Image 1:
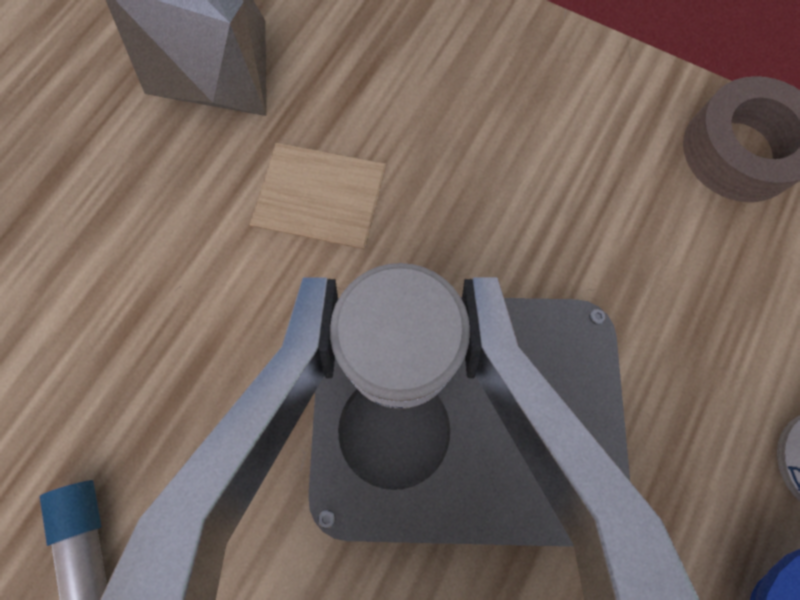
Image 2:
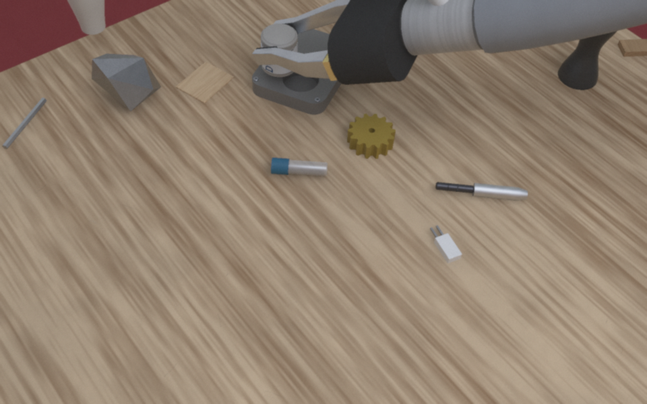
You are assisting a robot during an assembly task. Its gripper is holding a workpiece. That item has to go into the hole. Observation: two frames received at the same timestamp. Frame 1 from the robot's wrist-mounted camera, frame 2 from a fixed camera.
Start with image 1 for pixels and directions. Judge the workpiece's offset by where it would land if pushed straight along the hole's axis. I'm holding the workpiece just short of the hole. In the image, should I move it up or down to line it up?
down

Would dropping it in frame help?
Yes

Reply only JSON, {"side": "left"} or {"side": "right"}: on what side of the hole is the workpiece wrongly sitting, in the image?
{"side": "right"}

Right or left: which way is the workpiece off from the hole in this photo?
It's off to the right.

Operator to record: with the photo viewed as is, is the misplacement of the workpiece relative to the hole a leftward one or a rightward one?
Rightward
